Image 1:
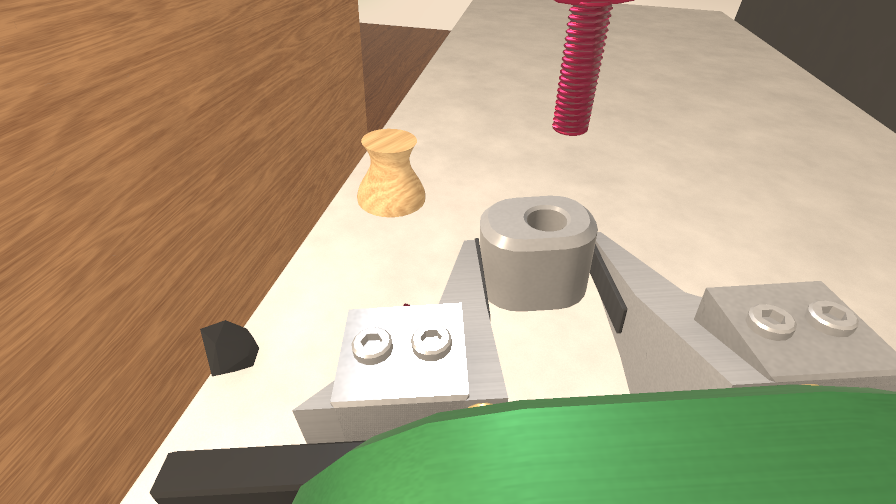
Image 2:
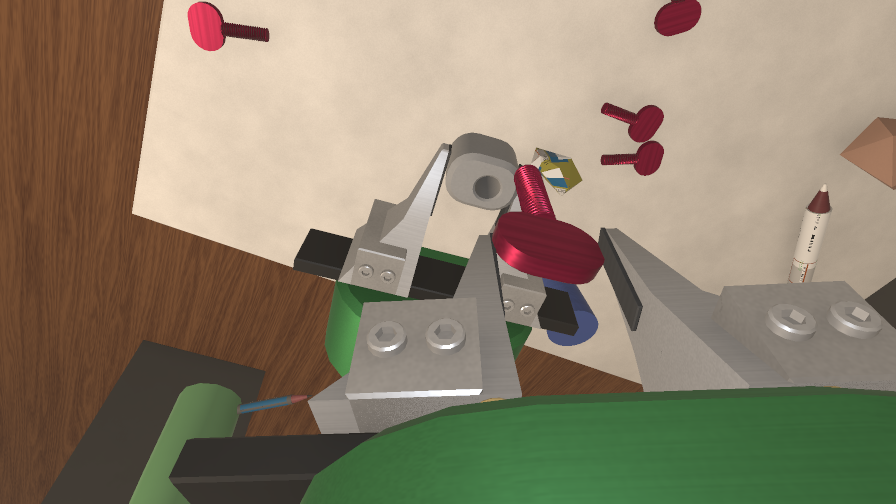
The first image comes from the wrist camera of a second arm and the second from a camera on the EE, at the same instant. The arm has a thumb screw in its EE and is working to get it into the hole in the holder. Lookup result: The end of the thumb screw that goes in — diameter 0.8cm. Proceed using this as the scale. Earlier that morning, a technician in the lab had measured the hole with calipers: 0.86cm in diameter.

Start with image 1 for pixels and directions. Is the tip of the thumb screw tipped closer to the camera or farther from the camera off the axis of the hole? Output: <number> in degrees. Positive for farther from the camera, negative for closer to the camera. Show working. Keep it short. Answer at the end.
If it were straight, the thumb screw would be seen about 66° from end-on
It's seen about 65° from end-on
Its tail end leans 66 - 65 = 1° closer to the camera, so its tip points farther from the camera
=> 1
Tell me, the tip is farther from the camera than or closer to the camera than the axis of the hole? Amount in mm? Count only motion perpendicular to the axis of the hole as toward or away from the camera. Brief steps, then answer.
Image 1: tip at (569, 128), hole at (547, 217)
Image 2: tip at (526, 176), hole at (487, 188)
Let g be the gap along the axis, d the offset away from image 1's camera, and s the offset to the right in image 1
s ≈ 2.6 mm
In image 1 it looks 19.9 mm out along the axis: 0.82 g + 0.57 d - 0.01 s = 19.9
In image 2 it looks -2.5 mm out along the axis: 0.47 g - 0.68 d + 0.56 s = -2.5
Solving: g = 13.7 mm, d = 15.3 mm
=> 15.3 mm farther
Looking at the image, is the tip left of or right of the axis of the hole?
right
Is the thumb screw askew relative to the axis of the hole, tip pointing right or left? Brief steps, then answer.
Tip at (569, 128)
20 mm back along its center line: (586, 31)
If it were straight, that would be at (581, 30)
The difference has a component of 5.0 px right
At about 5.39 px/mm, that's 5.0 / 5.39 = 0.9 mm
Its tail end leans asin(0.9 / 20) = 3° that way, so its tip points left
=> left
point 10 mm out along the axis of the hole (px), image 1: (551, 176)
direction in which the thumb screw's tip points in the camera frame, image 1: [0.01, 0.77, 0.64]
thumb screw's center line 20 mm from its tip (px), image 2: (537, 213)
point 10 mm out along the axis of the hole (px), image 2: (488, 203)
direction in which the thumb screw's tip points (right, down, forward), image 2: [0.01, -0.61, 0.79]
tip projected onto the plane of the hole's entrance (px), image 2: (522, 156)
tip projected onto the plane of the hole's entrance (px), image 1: (563, 182)
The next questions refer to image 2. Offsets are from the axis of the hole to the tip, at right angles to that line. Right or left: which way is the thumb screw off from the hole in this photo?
It's off to the right.
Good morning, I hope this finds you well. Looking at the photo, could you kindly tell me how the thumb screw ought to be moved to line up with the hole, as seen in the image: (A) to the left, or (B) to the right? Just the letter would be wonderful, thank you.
A
